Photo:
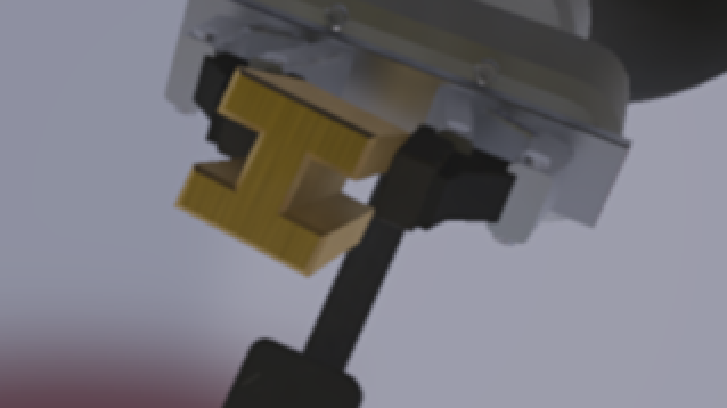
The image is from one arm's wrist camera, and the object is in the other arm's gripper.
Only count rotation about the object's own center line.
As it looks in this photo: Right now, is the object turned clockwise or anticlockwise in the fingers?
clockwise
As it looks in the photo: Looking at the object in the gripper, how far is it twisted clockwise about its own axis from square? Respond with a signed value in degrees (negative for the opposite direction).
5
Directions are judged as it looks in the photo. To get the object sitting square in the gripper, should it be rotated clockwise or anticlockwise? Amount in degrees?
5° anticlockwise
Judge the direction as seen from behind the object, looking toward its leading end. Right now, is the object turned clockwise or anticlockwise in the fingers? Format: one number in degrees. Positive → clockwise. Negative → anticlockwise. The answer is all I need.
-5
